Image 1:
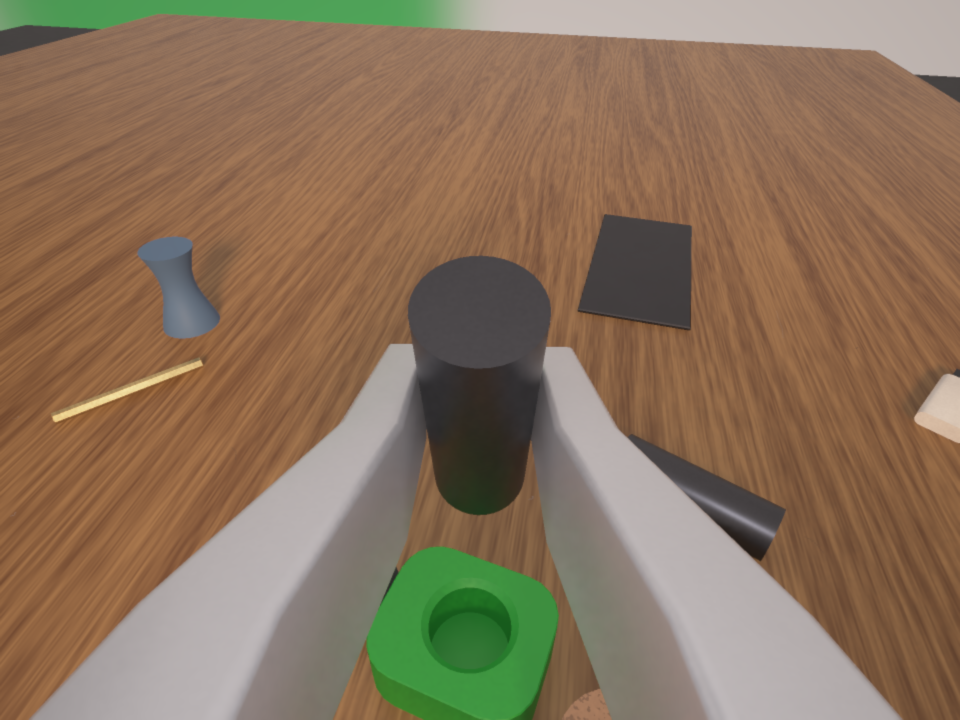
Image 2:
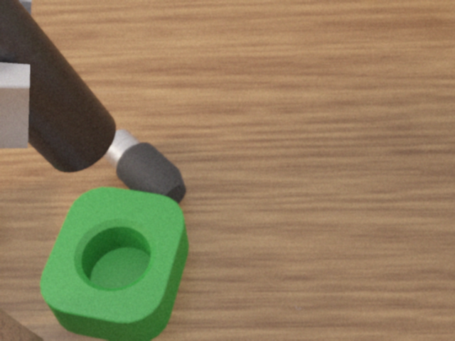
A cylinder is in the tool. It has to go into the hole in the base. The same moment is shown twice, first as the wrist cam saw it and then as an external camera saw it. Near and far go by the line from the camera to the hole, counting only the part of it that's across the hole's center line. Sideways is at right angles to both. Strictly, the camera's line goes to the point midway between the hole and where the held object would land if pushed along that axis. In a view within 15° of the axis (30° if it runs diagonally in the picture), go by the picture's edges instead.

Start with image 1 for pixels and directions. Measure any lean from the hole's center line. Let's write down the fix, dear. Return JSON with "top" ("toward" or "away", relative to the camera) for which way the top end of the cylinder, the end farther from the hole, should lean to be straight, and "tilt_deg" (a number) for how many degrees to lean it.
{"top": "away", "tilt_deg": 17.5}

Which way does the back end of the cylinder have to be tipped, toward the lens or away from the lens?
Away from the lens

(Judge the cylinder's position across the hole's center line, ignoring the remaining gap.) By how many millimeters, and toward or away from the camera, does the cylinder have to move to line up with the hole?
2.6 mm toward the camera.

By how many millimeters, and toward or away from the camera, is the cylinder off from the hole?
2.6 mm away from the camera.

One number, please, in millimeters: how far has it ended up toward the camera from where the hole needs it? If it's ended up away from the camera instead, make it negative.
-2.6 mm

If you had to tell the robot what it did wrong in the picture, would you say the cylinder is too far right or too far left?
I'd say it's too far right.

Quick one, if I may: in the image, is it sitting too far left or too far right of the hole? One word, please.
right

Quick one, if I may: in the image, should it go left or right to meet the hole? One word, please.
left
